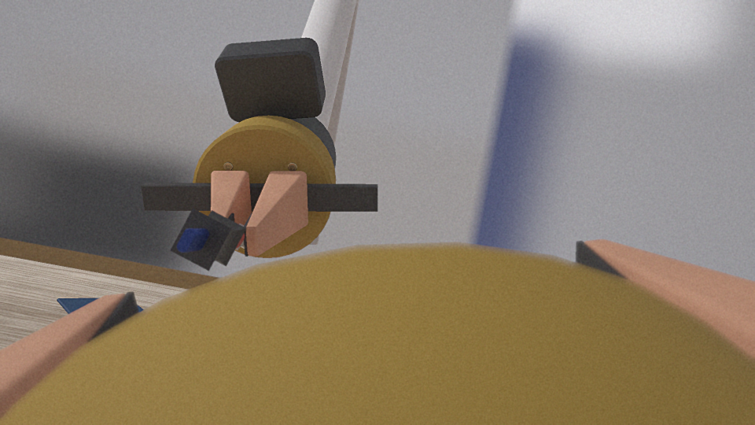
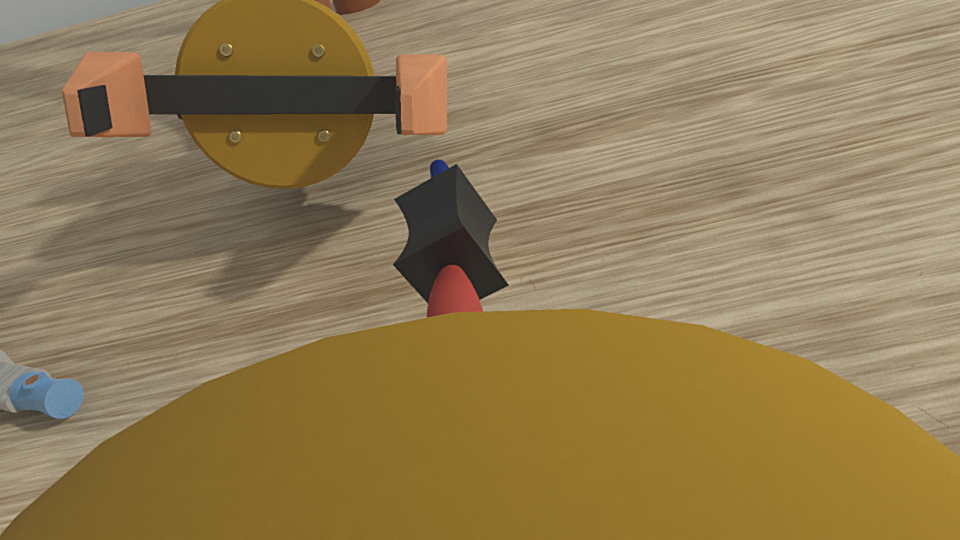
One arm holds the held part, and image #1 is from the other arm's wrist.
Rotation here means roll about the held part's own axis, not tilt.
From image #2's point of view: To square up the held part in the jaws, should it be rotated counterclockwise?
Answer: no

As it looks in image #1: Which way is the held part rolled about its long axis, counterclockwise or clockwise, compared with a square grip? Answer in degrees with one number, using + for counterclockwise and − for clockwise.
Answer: -27.4

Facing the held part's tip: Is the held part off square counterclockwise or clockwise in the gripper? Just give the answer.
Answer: clockwise
